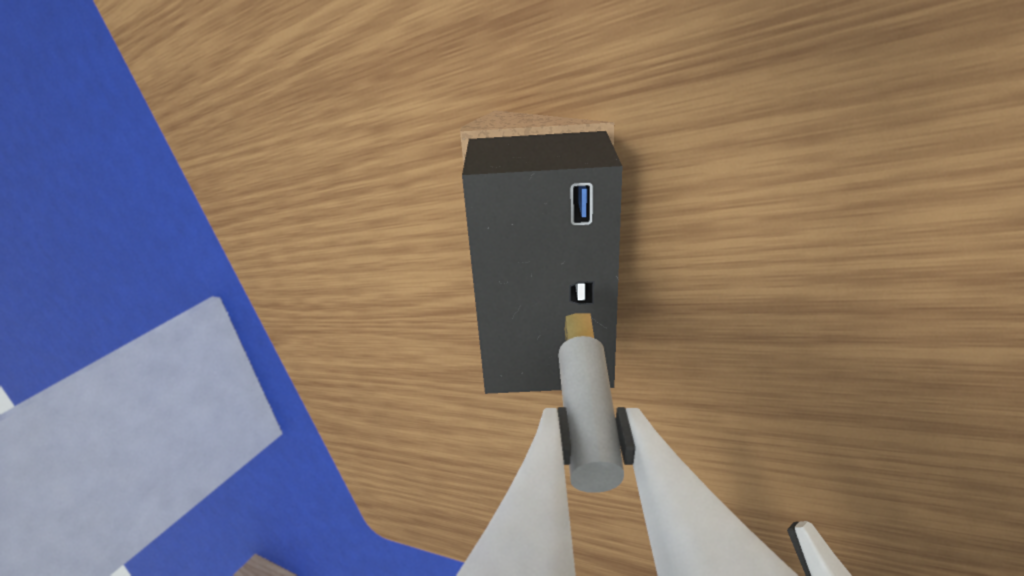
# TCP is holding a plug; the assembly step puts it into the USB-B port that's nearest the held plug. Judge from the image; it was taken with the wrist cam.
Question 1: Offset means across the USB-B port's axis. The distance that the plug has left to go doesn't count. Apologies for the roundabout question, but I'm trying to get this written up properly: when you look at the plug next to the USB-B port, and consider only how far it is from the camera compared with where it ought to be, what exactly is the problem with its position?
It's too close to the camera
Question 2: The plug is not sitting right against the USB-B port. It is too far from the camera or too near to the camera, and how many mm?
Too near to the camera, by 6.8 mm.
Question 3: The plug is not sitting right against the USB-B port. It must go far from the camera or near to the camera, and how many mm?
Far from the camera, by 6.8 mm.
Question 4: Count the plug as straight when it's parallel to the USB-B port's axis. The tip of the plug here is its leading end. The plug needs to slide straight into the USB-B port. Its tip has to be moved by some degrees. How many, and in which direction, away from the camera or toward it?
12 degrees, away from the camera.
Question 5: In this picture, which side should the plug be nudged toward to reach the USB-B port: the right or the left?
It should be nudged toward the right.
